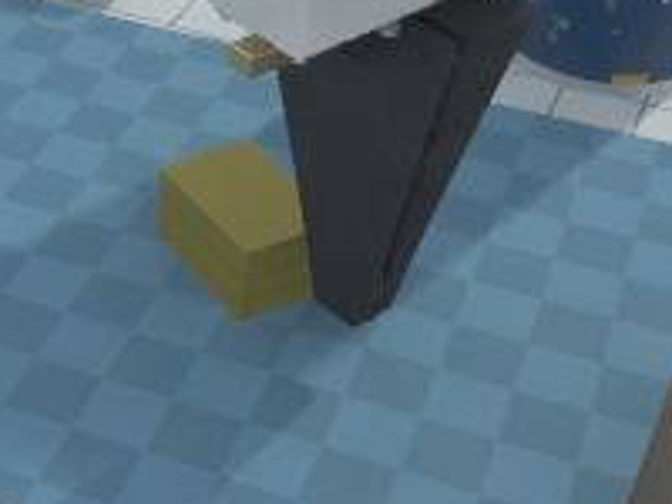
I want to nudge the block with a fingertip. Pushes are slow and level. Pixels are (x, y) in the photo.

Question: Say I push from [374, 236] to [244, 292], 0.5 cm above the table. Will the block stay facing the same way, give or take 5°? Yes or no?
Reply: No
